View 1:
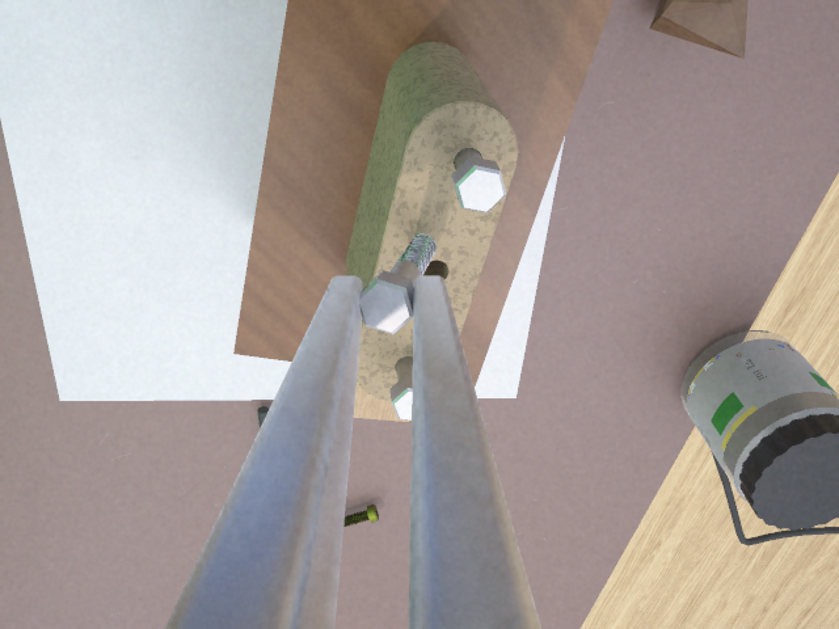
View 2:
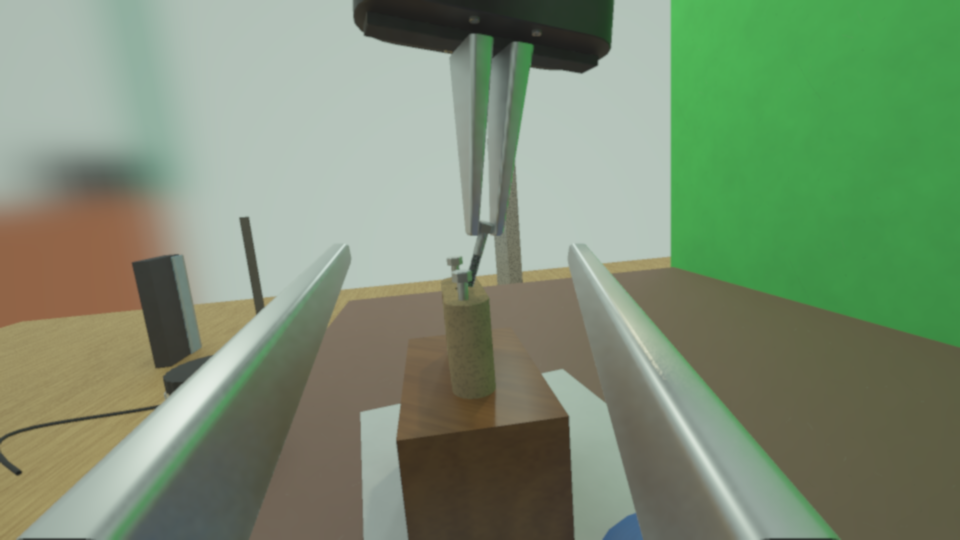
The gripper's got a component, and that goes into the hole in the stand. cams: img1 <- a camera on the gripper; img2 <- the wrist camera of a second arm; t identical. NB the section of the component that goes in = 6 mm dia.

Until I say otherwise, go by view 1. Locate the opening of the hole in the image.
(435, 272)
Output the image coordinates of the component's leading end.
(423, 246)
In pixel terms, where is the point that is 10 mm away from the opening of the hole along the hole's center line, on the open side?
(441, 294)
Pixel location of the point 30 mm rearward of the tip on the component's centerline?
(395, 290)
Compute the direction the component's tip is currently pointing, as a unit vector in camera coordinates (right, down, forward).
[0.18, -0.36, 0.92]
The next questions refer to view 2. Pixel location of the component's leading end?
(468, 285)
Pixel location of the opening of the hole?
(459, 288)
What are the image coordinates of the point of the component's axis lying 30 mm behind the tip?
(482, 237)
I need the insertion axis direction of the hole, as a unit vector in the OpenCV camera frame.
[0.08, 0.98, 0.17]
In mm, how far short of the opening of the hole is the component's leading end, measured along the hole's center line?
2.6 mm
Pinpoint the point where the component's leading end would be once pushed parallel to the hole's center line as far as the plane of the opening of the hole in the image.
(469, 290)
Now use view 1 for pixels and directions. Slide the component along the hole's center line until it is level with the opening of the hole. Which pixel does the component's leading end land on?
(422, 241)
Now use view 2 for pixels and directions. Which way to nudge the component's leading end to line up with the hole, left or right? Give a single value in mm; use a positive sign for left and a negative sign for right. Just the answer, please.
5.5
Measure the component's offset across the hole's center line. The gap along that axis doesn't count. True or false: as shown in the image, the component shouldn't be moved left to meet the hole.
False
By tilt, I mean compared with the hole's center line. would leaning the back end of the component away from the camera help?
yes
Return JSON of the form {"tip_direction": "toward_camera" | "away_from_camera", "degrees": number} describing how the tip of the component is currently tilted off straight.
{"tip_direction": "away_from_camera", "degrees": 5}
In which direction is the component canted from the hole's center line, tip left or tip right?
Left
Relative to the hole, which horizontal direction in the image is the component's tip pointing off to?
Left
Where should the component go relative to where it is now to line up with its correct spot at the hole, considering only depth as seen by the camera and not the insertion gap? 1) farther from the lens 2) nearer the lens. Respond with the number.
1
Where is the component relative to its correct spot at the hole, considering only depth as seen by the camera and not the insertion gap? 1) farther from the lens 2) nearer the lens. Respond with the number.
2
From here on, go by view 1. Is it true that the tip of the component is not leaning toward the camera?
Yes
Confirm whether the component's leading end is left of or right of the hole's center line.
Left
